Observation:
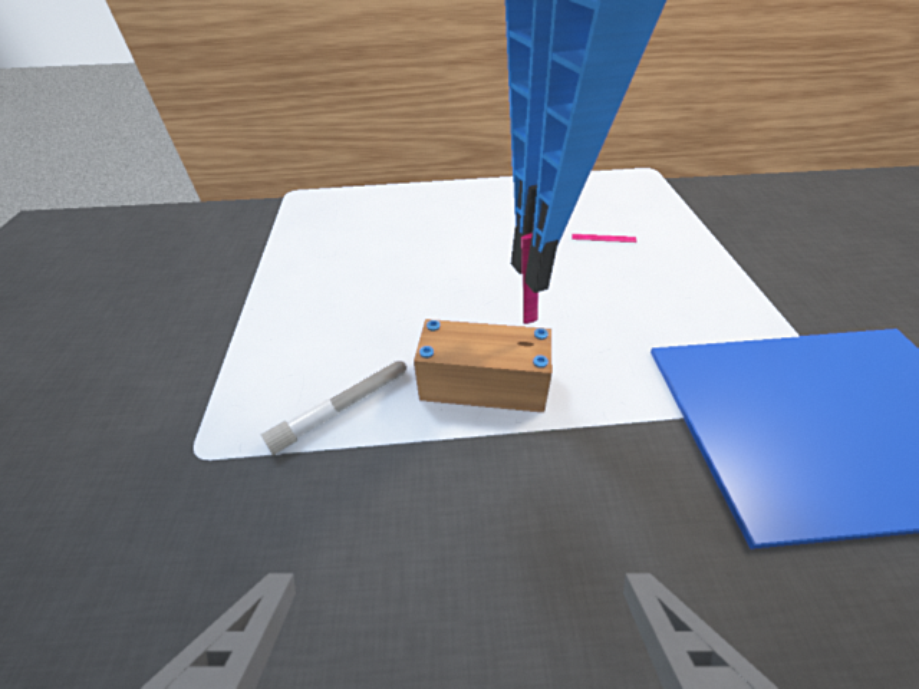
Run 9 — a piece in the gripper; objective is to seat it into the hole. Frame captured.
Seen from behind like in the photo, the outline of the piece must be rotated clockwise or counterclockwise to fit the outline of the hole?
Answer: clockwise
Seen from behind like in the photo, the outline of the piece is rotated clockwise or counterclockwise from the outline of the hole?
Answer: counterclockwise
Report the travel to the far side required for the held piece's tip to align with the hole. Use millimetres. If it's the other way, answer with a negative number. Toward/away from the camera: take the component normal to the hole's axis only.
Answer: -3
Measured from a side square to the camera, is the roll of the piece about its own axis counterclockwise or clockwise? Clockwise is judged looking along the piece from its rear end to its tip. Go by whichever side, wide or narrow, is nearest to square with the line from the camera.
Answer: Counterclockwise
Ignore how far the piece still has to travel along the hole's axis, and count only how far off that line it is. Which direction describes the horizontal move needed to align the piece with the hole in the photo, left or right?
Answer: Left
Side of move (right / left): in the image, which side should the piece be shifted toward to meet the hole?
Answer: Left
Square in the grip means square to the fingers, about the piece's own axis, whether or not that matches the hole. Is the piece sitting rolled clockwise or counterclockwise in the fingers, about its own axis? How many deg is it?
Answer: Hard to tell from this view: somewhere between 28° clockwise and 1° counterclockwise. I'd look again from closer, or from another side.
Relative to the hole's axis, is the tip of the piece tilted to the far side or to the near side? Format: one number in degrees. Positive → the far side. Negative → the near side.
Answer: 0
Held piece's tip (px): (530,321)
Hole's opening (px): (525,344)
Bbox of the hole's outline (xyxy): [517, 341, 534, 346]
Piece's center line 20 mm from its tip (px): (530,287)
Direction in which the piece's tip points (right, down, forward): [0.11, 0.70, 0.71]
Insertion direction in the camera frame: [0.02, 0.69, 0.72]
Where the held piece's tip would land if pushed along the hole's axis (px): (528,340)
